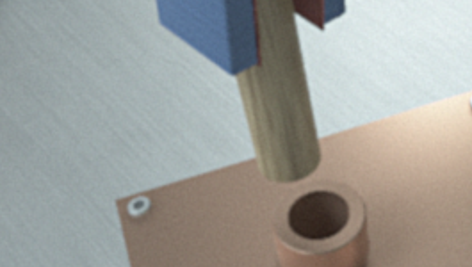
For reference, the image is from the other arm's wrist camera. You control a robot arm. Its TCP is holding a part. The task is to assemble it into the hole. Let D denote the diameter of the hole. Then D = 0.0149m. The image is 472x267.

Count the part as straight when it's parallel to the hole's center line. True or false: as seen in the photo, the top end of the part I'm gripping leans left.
True
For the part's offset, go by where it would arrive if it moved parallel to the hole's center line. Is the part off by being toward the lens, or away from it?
Away from the lens, 6.0 mm.
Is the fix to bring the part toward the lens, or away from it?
Toward the lens, 6.0 mm.
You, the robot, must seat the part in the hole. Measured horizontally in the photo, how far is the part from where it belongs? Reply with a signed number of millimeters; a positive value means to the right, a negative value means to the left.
-4.4 mm
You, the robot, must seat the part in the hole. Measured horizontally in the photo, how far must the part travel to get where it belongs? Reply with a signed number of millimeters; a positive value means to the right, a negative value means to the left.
+4.4 mm
